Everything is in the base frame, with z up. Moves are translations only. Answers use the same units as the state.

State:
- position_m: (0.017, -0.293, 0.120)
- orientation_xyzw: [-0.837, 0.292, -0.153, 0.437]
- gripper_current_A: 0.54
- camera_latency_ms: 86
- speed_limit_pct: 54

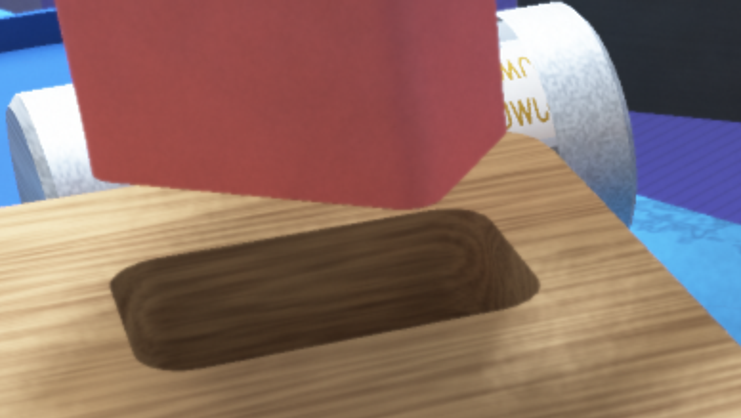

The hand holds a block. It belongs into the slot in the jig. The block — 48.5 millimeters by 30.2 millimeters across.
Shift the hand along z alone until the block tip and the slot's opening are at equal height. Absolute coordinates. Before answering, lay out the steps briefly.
Now at (0.017, -0.293, 0.120)
Move by (0.000, 0.000, -0.019)
x: 0.017 + 0.000 = 0.017
y: -0.293 + 0.000 = -0.293
z: 0.120 - 0.019 = 0.101
Answer: (0.017, -0.293, 0.101)
